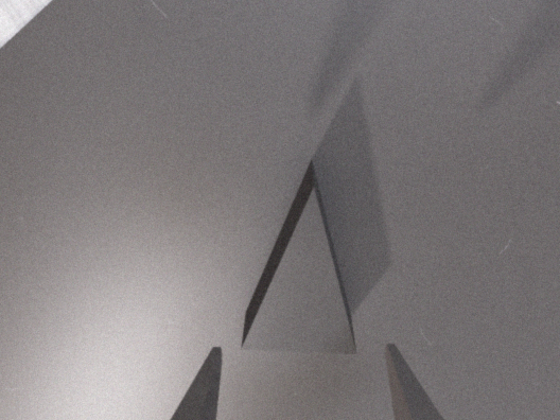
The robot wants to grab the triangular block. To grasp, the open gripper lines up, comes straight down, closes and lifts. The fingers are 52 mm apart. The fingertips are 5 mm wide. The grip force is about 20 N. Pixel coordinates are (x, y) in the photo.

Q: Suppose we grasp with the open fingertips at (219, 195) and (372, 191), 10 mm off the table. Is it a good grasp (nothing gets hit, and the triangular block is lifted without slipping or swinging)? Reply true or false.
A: true
